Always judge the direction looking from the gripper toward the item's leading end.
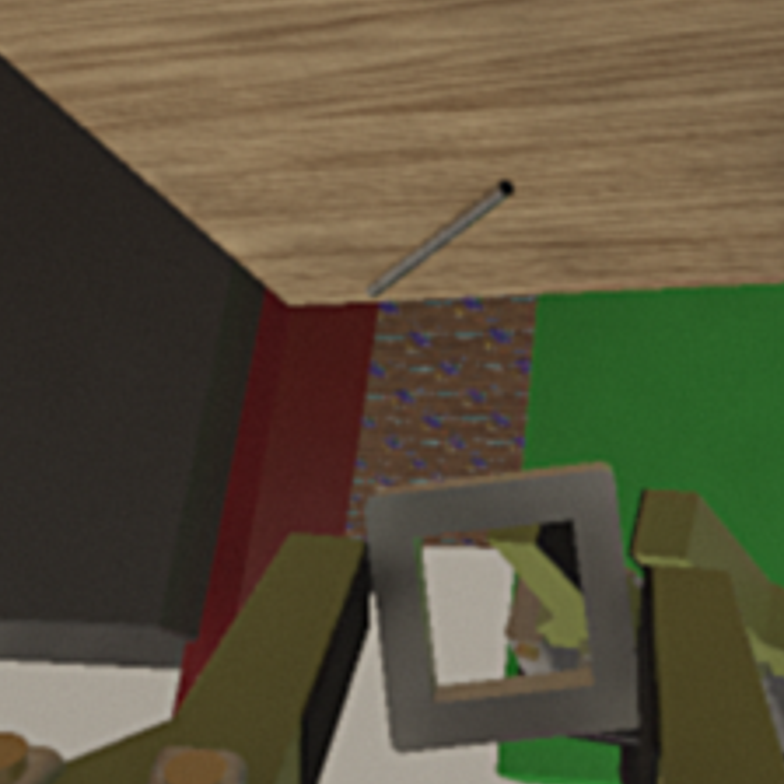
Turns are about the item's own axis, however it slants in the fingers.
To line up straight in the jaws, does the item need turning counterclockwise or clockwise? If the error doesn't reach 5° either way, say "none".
Clockwise
